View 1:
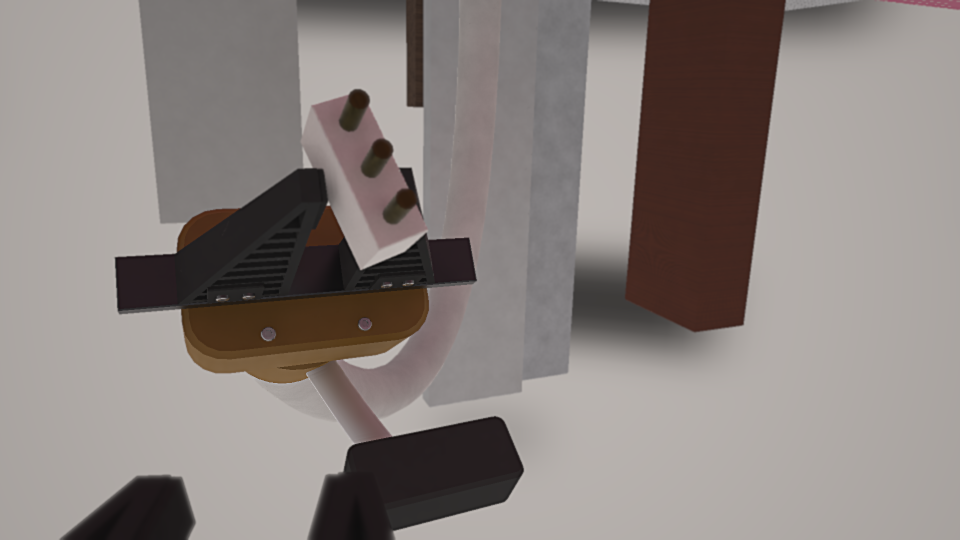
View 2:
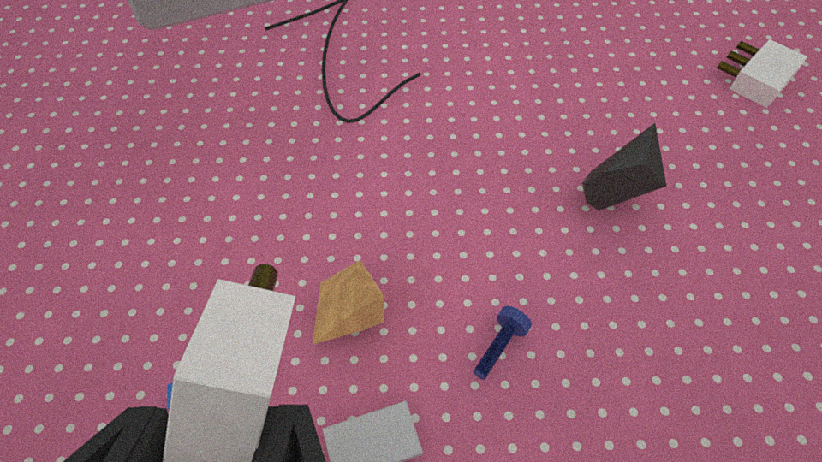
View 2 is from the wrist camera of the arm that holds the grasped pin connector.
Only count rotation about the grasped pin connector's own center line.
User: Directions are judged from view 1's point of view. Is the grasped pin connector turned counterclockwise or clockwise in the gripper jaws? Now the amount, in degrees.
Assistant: 18° counterclockwise
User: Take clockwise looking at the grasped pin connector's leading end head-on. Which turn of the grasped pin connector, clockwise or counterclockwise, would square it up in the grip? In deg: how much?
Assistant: 18° clockwise
